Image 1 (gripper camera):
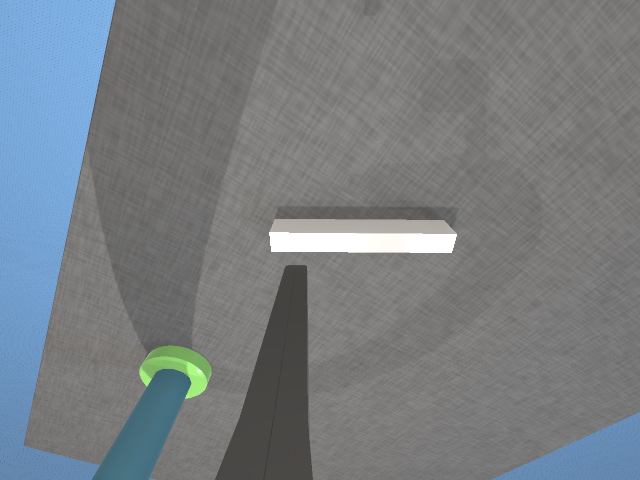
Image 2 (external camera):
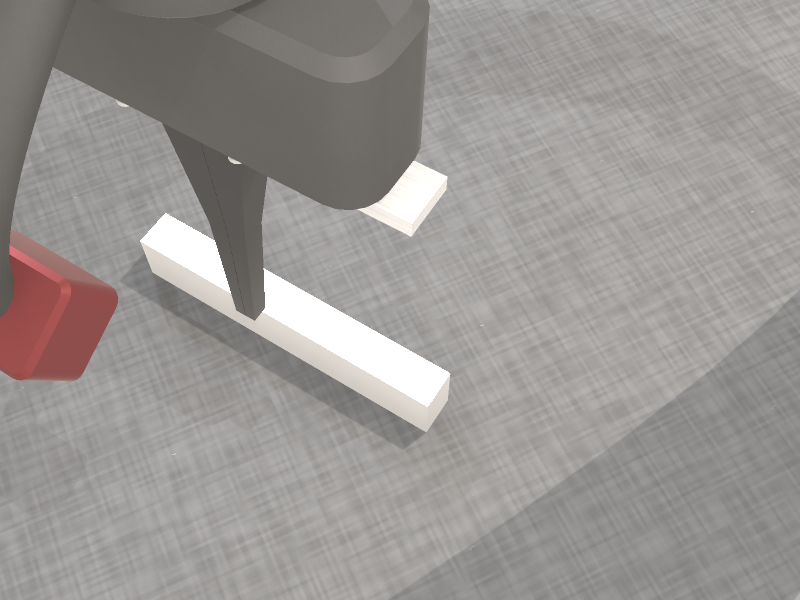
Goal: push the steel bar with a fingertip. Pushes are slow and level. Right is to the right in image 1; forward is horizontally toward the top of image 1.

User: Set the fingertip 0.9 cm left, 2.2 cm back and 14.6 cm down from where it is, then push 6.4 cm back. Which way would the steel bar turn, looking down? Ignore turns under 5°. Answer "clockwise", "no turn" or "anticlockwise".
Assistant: anticlockwise
